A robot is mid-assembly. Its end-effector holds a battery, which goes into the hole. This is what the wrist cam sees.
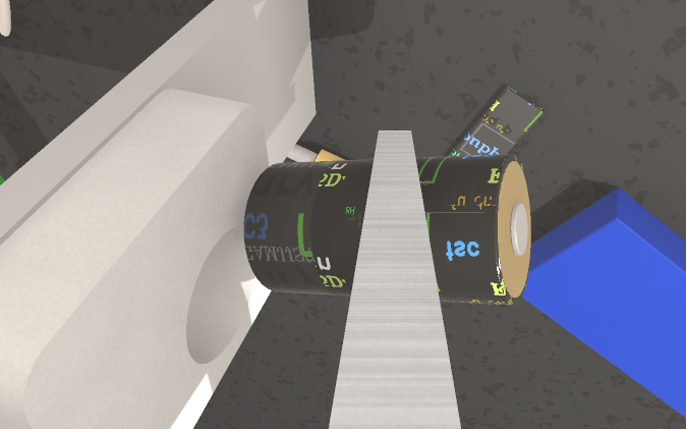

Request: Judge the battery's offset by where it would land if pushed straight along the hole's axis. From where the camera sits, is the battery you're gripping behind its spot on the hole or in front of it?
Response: Behind
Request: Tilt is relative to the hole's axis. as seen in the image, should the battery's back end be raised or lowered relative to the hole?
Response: it should be lowered.
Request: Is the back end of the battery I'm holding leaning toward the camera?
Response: Yes.
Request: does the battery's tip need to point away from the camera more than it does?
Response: no
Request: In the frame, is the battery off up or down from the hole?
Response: up
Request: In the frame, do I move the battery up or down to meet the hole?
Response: down
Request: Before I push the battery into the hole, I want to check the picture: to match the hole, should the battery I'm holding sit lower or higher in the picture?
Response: lower
